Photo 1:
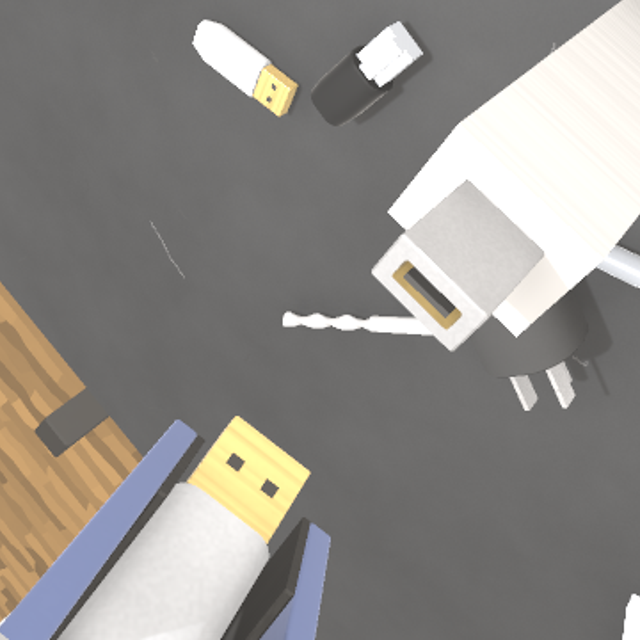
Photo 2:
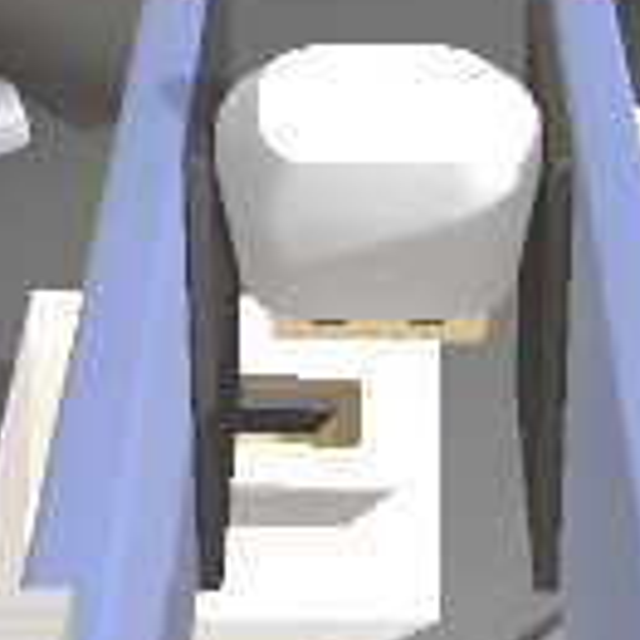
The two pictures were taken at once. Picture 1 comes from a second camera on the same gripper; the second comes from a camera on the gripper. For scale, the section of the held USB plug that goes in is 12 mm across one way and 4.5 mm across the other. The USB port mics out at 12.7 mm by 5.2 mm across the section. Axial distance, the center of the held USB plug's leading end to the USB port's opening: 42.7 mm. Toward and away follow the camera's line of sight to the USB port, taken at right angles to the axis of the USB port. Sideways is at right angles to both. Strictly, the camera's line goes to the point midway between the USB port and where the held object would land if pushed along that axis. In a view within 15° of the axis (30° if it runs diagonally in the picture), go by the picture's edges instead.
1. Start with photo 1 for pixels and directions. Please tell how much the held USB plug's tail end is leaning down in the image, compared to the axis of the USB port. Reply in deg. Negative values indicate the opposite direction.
+10
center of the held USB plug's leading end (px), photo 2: (378, 302)
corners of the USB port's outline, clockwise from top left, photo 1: (406, 258), (463, 314), (446, 331), (390, 276)
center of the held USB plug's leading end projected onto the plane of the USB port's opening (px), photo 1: (429, 291)
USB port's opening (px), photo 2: (275, 410)
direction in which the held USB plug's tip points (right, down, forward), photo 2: [0.00, 0.17, 0.98]
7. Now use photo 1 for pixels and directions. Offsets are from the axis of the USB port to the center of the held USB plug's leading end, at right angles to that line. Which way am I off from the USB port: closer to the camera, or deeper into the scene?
Closer to the camera.
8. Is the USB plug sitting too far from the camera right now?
No
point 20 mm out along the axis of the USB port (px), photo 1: (359, 360)
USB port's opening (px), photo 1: (426, 294)
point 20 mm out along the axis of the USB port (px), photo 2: (317, 359)
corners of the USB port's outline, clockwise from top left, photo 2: (188, 371), (361, 377), (361, 448), (188, 443)
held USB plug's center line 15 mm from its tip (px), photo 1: (206, 541)
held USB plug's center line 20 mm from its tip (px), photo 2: (378, 217)
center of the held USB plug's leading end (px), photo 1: (267, 449)
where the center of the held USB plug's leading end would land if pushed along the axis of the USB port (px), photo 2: (275, 422)
